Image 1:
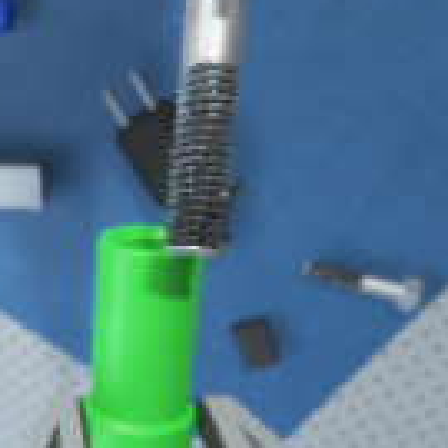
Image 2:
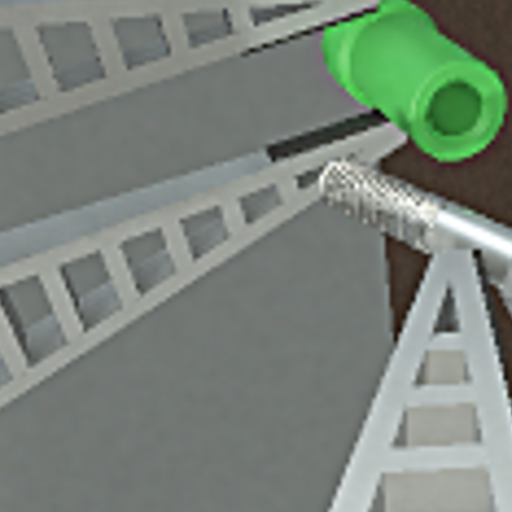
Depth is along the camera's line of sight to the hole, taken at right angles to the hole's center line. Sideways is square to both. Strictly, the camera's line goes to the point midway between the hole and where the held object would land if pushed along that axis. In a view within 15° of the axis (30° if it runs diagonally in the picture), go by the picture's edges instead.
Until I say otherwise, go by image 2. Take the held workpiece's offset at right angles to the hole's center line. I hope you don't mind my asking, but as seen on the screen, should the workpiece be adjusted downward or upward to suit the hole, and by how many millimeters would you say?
Upward, 21 mm
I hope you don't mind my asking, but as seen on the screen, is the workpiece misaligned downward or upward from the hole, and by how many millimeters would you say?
Downward, 21 mm
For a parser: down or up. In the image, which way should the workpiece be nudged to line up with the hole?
up
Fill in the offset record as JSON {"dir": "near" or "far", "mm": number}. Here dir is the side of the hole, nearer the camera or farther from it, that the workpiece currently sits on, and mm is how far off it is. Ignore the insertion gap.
{"dir": "near", "mm": 10}
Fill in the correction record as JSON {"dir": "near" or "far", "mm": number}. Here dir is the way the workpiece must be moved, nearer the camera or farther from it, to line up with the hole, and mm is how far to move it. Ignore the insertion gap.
{"dir": "far", "mm": 10}
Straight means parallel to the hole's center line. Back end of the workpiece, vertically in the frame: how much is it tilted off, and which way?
15.9°, up
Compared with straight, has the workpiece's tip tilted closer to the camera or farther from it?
Closer to the camera.
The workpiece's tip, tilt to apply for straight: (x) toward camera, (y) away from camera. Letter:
y
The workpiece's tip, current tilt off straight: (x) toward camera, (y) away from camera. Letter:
x
